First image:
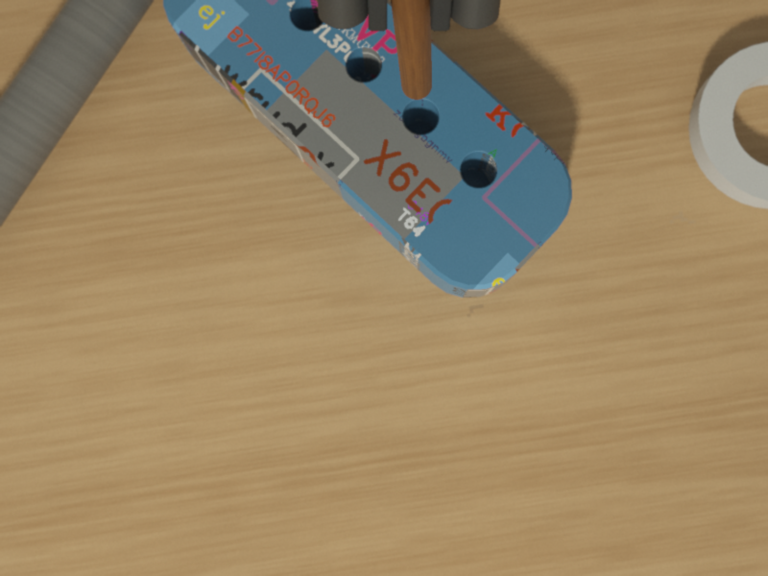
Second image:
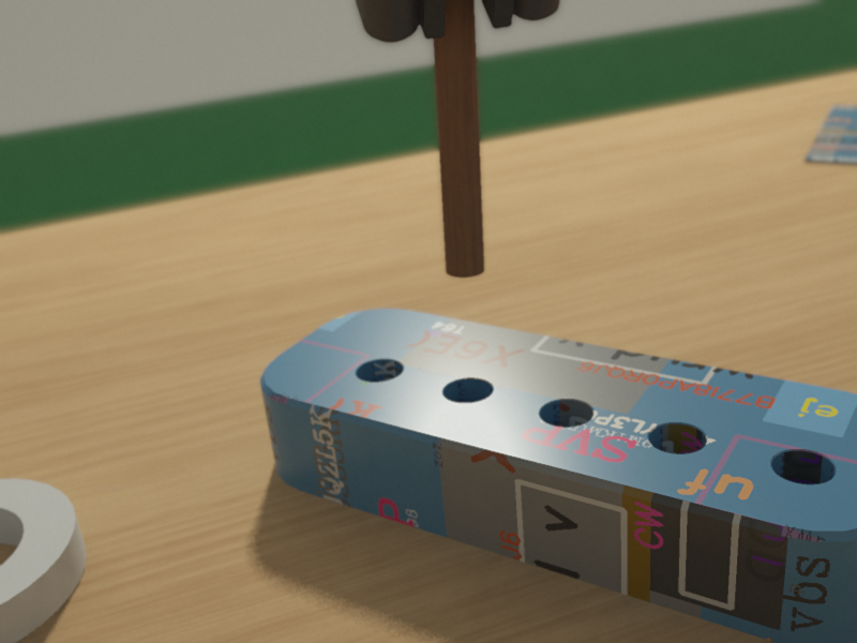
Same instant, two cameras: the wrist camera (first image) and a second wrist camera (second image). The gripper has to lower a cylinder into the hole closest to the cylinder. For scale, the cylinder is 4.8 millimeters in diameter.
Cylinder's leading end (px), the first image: (416, 84)
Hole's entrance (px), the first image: (420, 116)
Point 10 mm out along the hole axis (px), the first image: (421, 98)
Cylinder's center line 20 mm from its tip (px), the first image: (413, 37)
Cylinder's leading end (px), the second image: (465, 270)
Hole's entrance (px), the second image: (467, 390)
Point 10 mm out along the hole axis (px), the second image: (462, 320)
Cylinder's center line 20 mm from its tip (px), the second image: (457, 106)
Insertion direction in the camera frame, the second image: [0.09, 0.90, 0.43]
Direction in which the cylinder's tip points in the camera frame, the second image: [0.06, 0.91, 0.41]
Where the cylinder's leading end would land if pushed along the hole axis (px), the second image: (474, 388)
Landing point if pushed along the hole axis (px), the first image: (415, 116)
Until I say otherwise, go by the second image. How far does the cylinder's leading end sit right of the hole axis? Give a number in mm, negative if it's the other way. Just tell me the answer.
0.9
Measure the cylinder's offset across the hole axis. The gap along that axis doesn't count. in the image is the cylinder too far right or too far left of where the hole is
too far right
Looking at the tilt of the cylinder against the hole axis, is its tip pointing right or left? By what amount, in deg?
2 degrees left
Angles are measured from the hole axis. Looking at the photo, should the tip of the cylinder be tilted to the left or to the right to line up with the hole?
To the right.
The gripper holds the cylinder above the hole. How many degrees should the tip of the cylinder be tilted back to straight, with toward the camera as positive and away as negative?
-2°
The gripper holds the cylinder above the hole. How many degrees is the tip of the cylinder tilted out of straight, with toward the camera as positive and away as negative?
+2°
